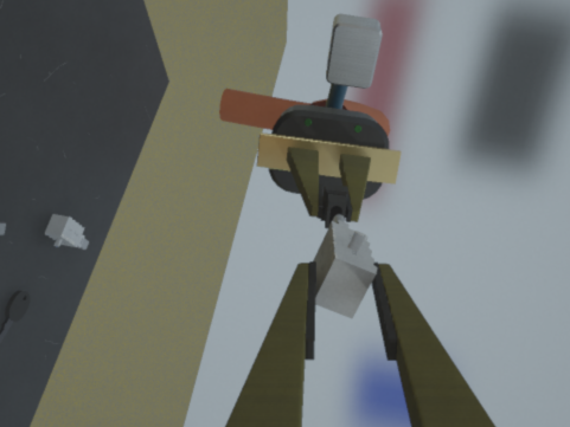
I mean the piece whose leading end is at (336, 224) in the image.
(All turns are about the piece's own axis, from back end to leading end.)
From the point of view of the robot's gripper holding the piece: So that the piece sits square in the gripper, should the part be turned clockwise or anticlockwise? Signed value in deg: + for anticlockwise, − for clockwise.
23.5
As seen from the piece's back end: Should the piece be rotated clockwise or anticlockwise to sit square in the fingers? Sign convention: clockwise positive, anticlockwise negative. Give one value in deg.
-23.5
